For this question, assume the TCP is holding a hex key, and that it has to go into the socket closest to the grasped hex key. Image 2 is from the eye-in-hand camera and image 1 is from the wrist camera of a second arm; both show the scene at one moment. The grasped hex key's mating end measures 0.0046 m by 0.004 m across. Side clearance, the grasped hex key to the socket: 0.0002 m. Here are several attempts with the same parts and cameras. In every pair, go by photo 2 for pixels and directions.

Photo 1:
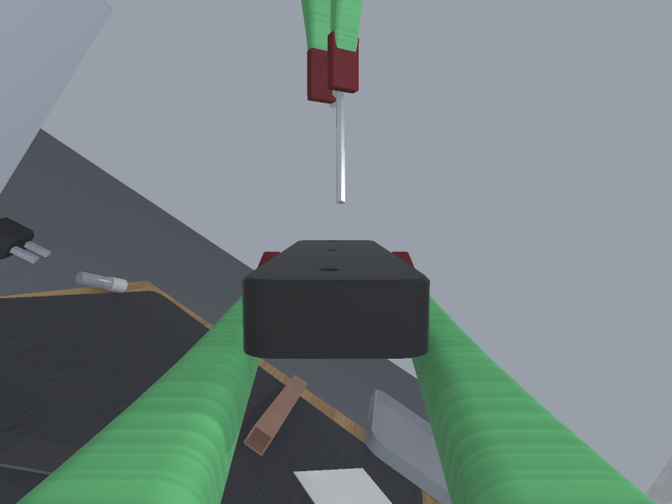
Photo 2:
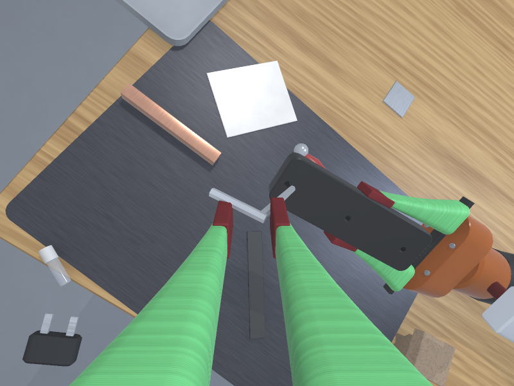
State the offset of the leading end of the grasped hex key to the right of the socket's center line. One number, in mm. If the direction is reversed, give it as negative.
2.4
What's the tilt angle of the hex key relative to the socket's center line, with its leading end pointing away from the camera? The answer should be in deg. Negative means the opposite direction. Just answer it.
16.0
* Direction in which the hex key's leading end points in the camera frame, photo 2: [0.29, -0.18, 0.94]

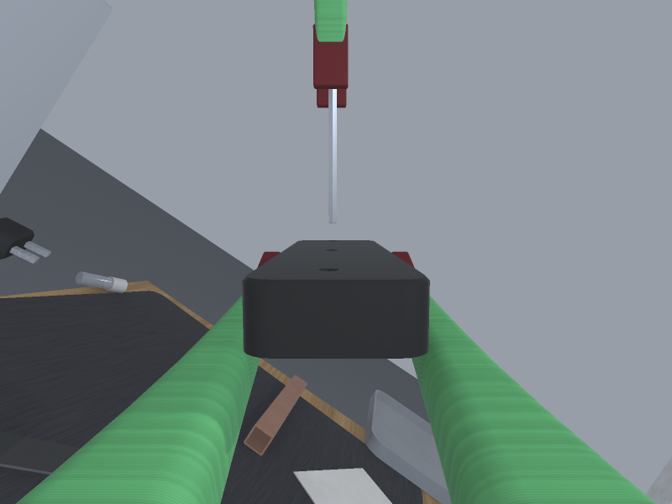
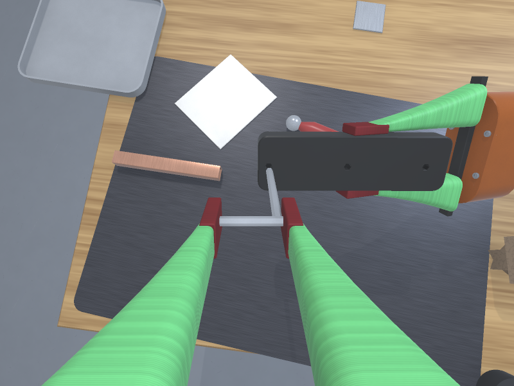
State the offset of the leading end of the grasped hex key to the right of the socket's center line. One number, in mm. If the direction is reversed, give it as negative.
0.0
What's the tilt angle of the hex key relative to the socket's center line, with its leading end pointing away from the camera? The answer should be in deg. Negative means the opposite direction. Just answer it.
0.0
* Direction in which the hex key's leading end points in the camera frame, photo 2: [-0.02, -0.37, 0.93]
